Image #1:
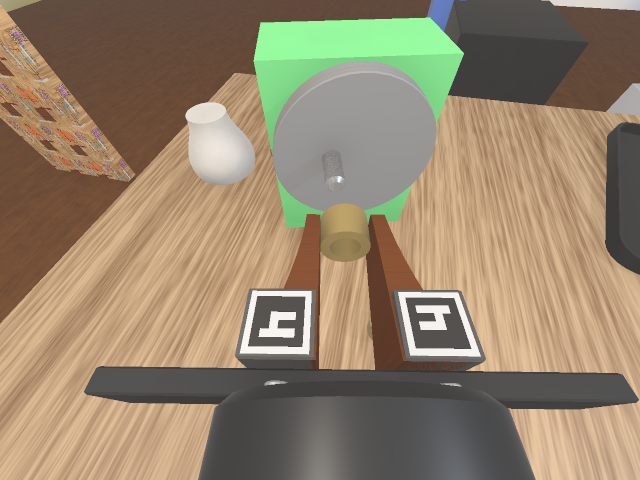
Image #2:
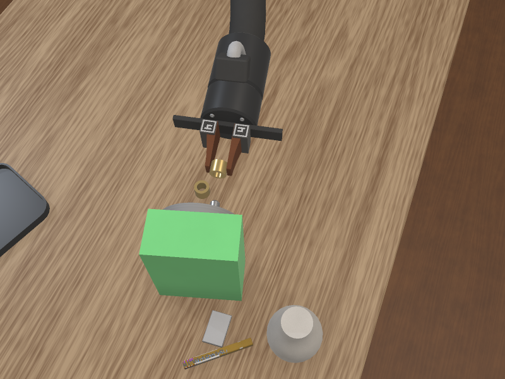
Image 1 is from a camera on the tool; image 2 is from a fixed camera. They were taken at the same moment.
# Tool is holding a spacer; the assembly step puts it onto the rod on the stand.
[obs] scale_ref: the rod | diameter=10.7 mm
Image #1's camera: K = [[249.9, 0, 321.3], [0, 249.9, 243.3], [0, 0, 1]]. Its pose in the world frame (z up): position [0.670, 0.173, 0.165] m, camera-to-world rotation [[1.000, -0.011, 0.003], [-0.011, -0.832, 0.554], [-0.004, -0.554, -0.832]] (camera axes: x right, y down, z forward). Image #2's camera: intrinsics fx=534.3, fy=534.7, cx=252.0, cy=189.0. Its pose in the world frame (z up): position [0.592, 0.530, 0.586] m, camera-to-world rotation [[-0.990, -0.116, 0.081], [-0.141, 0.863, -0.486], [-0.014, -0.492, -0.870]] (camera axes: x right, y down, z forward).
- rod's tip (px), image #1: (335, 187)
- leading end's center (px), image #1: (343, 220)
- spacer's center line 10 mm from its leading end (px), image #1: (344, 239)
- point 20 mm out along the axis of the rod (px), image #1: (340, 217)
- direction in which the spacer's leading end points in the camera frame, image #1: [0.01, -0.79, 0.62]
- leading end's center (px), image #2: (217, 174)
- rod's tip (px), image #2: (215, 201)
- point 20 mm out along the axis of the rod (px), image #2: (217, 185)
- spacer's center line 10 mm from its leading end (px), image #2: (219, 166)
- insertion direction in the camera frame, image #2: [-0.08, 0.87, -0.49]
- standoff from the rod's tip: 28.6 mm
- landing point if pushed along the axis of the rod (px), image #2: (214, 197)
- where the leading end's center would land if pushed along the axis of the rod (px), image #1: (336, 173)

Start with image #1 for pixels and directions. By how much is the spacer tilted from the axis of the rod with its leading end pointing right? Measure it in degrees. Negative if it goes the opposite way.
4

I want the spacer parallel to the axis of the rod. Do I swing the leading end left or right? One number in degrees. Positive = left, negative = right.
4

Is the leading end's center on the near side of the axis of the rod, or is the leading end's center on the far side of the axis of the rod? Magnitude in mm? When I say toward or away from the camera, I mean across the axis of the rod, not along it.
8.7 mm to the near side

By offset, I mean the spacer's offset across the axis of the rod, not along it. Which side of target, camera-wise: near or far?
Near.
